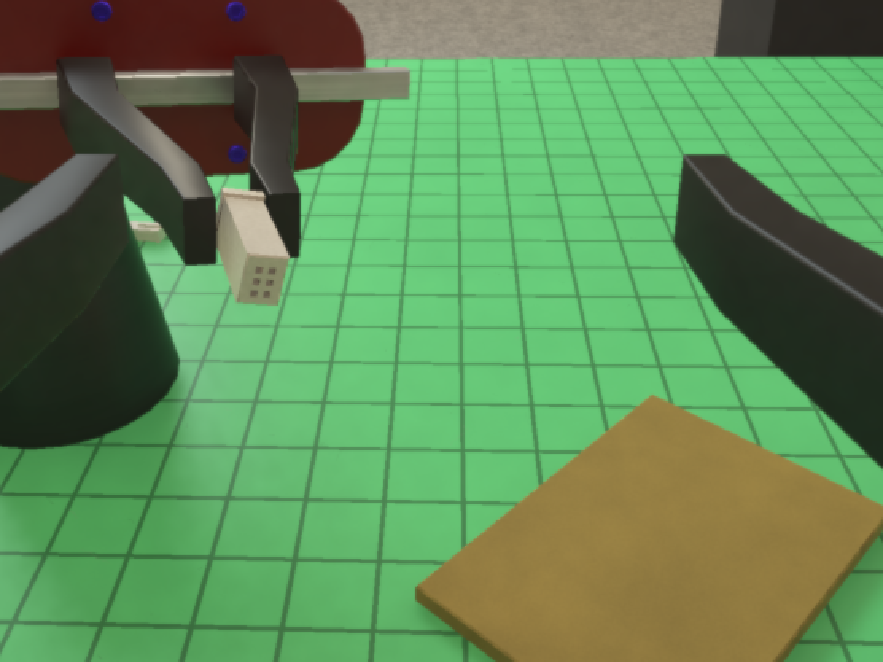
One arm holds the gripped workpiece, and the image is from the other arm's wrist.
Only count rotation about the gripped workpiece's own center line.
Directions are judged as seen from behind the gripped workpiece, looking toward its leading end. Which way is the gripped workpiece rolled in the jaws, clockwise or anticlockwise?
Anticlockwise
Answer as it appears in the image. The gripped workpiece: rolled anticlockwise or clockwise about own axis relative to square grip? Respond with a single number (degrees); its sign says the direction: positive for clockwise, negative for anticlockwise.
10
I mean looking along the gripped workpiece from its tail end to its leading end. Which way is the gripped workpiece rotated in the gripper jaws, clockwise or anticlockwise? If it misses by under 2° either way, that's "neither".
Anticlockwise
